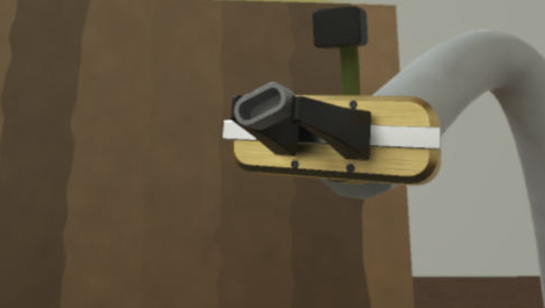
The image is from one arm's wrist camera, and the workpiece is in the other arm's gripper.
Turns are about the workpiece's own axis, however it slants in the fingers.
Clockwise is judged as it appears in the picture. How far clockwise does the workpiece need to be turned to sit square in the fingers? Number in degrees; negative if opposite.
26
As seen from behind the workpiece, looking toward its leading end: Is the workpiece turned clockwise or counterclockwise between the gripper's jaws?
Clockwise
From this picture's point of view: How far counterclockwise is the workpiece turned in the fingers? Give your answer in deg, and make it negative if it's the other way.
26
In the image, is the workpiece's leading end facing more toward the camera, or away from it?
Toward
